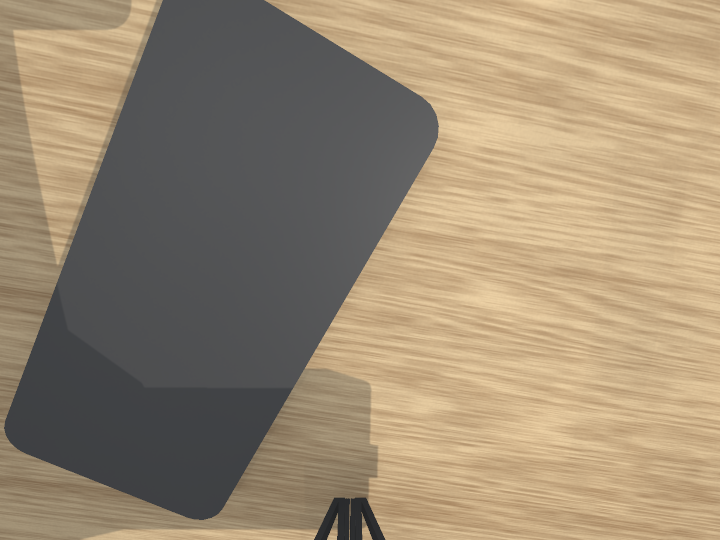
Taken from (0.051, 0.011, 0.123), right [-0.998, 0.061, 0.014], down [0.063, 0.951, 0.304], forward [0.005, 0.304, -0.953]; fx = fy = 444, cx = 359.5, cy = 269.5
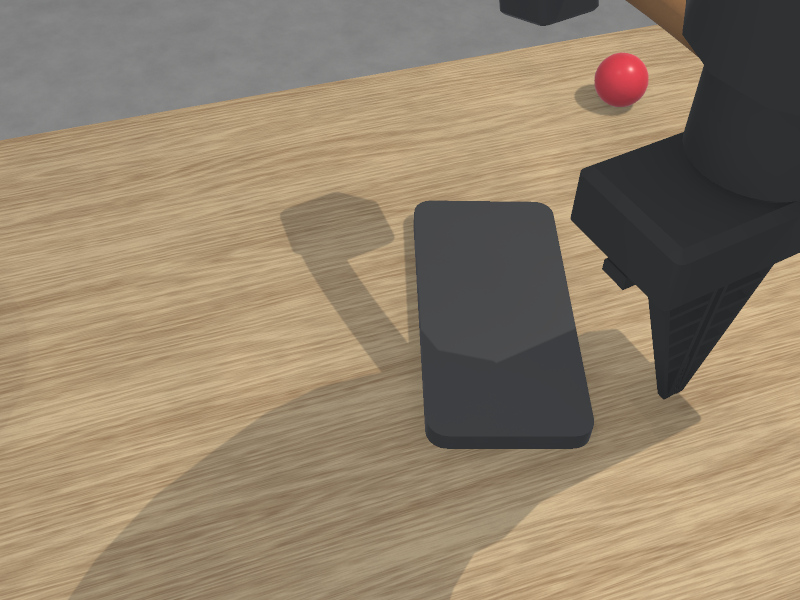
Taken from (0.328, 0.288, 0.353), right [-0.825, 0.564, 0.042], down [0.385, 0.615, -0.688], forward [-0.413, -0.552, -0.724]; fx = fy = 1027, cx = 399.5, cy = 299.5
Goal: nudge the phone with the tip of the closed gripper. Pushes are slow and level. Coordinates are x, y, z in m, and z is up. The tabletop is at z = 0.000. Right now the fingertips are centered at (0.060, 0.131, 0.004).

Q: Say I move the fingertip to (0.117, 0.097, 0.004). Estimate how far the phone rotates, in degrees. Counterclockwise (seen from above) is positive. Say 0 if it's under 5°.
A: -20
